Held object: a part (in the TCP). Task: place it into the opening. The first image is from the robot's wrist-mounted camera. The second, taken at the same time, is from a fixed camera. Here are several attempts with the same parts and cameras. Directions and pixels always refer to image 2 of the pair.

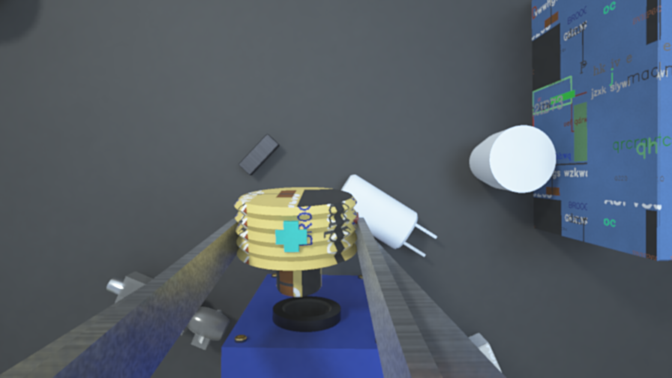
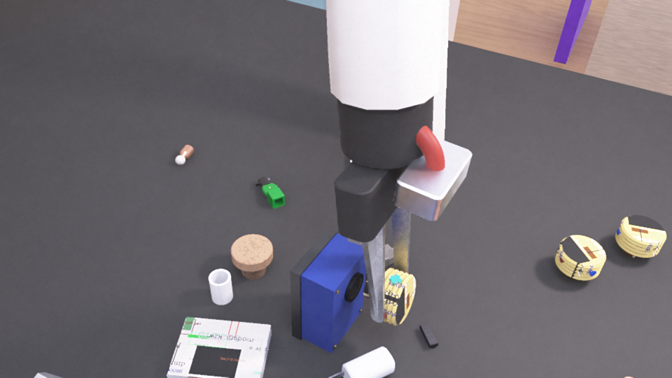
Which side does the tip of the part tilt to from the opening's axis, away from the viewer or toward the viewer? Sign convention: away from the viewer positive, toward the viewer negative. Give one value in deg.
4

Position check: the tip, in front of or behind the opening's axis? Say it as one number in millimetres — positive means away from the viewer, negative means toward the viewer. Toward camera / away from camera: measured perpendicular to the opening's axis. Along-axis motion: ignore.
-2.2

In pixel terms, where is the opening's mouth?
(356, 288)

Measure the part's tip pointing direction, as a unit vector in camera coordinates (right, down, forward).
[-0.87, -0.25, 0.42]

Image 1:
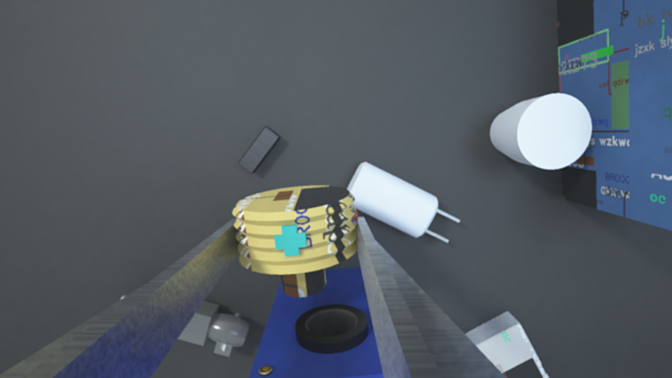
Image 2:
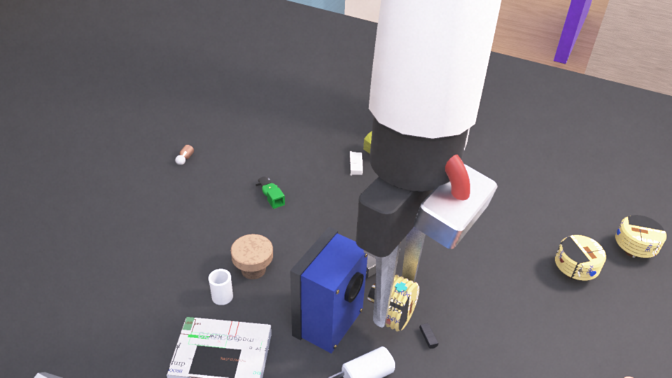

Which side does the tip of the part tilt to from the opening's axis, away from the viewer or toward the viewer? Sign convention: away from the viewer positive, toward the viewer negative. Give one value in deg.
1

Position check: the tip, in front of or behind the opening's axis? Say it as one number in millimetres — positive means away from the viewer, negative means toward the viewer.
13.1

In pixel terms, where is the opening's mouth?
(356, 288)

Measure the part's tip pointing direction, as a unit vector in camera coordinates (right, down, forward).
[-0.86, -0.32, 0.39]
